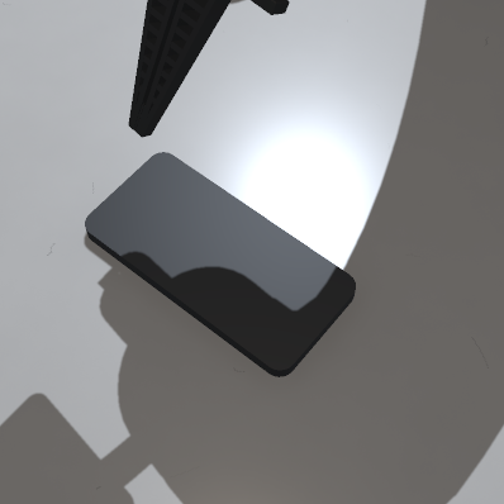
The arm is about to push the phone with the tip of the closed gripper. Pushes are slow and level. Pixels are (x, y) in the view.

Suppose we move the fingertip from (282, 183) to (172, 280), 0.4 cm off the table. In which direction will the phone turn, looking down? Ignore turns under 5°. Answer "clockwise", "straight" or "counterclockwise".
counterclockwise
